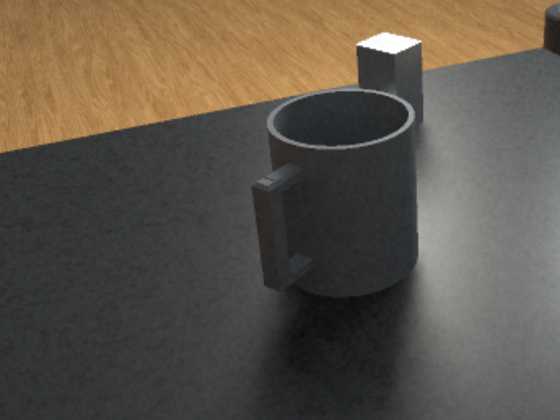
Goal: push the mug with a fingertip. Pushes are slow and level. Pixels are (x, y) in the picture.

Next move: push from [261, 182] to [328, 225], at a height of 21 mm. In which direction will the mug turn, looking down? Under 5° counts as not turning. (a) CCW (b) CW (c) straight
c
